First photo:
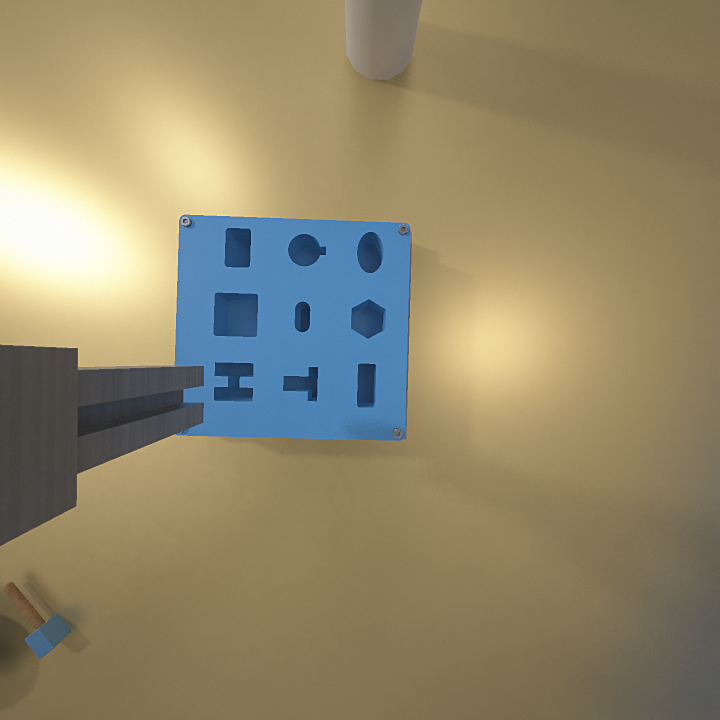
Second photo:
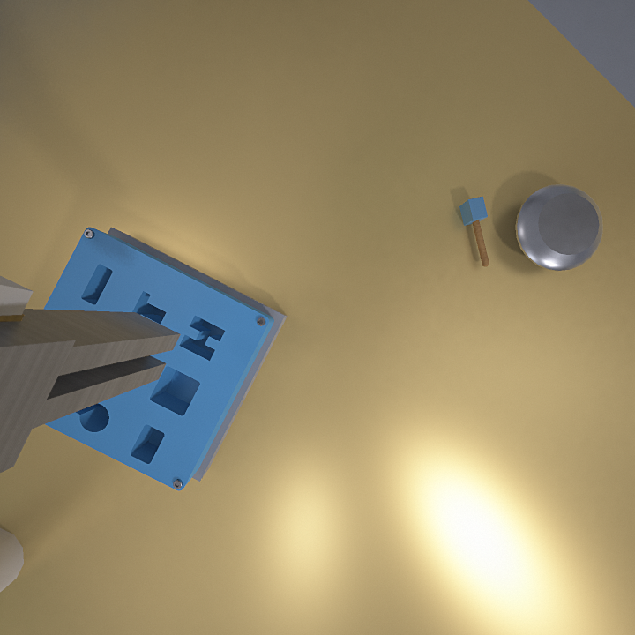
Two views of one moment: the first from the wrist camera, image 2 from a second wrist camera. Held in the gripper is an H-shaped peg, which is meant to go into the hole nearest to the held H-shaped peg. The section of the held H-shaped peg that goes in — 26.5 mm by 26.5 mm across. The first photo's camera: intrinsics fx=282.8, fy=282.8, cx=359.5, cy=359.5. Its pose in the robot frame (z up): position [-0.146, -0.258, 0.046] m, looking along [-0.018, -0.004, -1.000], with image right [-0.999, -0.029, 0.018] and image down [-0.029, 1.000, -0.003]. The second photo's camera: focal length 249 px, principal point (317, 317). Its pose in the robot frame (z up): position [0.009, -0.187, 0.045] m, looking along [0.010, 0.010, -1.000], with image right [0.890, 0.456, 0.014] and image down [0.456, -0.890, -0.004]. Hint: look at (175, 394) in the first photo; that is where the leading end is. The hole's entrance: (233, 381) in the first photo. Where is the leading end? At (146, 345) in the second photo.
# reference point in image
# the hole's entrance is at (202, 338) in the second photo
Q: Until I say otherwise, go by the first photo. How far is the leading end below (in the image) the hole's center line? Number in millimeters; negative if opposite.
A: 1
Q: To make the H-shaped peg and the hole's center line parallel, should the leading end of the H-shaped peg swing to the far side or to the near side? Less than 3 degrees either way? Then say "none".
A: none
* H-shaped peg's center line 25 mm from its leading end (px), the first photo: (132, 401)
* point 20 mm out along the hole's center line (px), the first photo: (220, 384)
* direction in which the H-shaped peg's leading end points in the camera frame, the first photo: [-0.02, 0.00, 1.00]
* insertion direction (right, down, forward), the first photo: [-0.02, 0.00, 1.00]
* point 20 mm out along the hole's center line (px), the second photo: (189, 340)
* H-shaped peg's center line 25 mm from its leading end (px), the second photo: (107, 352)
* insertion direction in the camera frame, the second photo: [-0.01, 0.00, 1.00]
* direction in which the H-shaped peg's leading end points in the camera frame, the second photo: [-0.01, 0.00, 1.00]
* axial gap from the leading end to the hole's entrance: 65 mm
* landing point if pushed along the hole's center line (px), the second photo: (202, 336)
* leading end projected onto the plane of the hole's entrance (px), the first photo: (234, 383)
